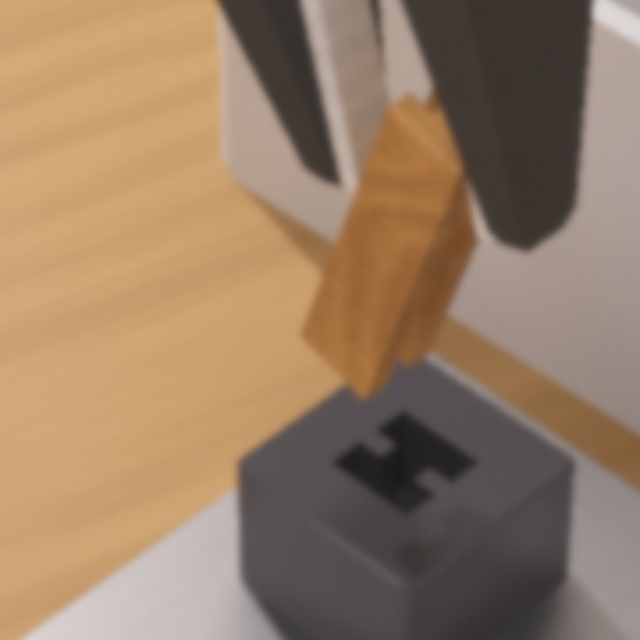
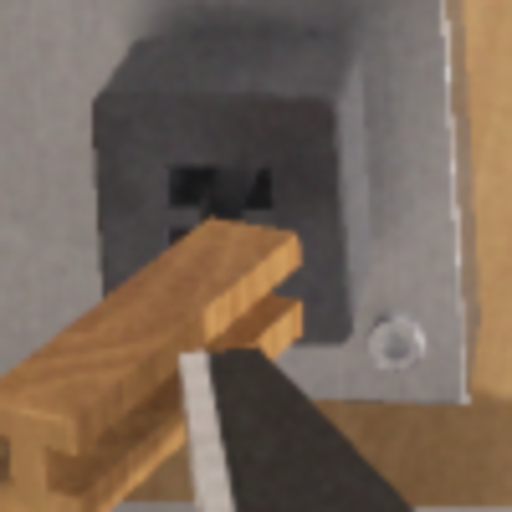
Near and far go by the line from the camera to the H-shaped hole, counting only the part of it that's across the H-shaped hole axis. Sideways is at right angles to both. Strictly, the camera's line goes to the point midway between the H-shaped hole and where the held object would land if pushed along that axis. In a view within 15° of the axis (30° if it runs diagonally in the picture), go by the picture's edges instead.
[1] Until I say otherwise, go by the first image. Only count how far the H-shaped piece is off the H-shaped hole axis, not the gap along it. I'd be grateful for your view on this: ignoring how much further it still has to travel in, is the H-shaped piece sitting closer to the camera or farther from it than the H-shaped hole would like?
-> farther
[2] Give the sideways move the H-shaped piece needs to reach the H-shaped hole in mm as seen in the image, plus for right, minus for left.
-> +3.3 mm
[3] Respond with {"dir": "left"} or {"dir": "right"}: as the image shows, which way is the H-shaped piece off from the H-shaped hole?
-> {"dir": "left"}
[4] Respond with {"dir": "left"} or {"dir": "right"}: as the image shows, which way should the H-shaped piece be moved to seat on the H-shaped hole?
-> {"dir": "right"}
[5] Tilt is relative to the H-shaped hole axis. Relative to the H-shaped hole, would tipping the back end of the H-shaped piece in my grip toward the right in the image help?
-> No
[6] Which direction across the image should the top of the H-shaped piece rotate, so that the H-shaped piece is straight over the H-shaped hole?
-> Left
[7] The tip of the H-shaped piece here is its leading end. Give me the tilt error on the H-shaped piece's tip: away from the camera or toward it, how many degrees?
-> Away from the camera, 13°
